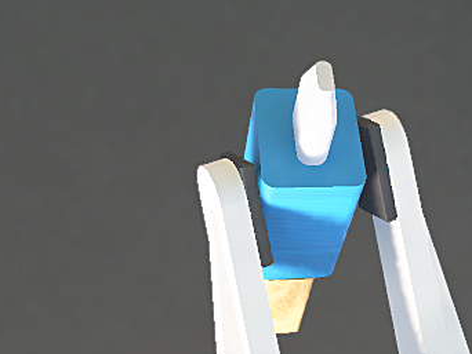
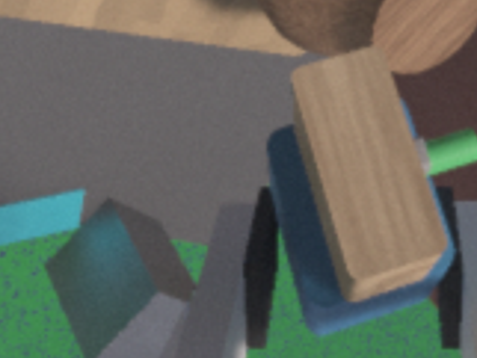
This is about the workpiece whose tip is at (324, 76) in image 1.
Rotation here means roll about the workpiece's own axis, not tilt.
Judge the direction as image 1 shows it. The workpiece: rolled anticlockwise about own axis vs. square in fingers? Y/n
No

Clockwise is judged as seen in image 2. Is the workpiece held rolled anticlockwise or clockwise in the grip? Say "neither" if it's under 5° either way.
Anticlockwise
